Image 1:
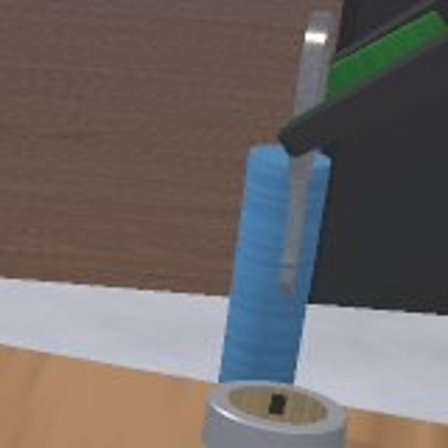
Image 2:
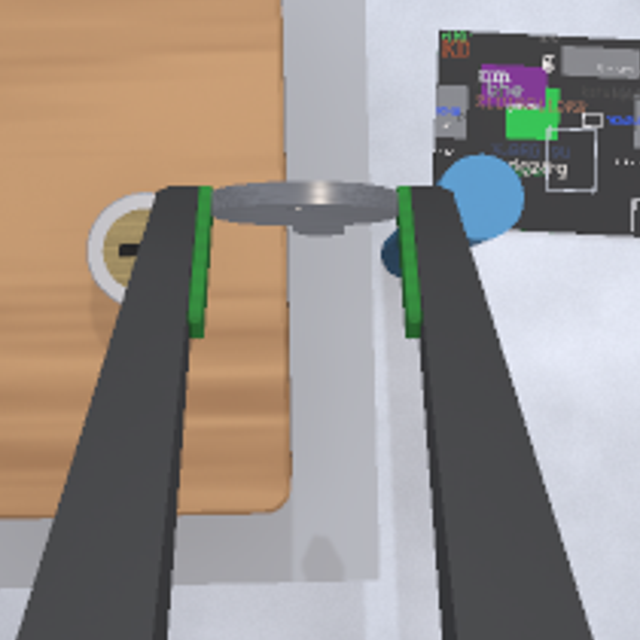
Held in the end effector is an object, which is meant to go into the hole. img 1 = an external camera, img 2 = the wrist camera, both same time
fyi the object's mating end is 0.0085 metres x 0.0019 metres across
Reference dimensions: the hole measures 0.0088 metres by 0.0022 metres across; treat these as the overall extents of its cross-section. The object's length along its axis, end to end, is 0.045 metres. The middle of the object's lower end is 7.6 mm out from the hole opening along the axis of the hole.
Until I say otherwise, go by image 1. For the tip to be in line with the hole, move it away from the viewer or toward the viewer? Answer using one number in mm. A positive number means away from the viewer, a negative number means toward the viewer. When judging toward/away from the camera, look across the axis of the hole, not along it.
-30.2

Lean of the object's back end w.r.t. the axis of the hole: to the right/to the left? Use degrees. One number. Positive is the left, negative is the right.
1

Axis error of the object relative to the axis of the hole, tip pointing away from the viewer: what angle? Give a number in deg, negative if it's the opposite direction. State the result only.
4

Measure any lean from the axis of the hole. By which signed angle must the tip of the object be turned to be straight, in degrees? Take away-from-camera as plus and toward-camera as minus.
-4°

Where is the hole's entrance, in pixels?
(277, 404)

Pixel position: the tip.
(285, 292)

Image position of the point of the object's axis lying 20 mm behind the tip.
(301, 172)

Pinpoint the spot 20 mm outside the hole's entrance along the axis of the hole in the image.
(297, 275)

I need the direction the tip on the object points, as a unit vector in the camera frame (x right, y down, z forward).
[-0.03, 0.94, 0.33]

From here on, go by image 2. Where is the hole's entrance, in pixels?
(144, 250)

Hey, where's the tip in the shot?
(319, 230)

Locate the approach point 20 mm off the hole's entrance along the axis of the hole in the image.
(126, 241)

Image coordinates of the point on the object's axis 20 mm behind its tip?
(310, 216)

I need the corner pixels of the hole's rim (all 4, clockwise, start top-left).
(119, 244), (169, 243), (169, 255), (119, 257)

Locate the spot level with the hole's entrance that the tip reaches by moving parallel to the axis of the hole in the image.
(318, 234)

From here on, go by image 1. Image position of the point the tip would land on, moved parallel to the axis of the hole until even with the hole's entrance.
(278, 338)
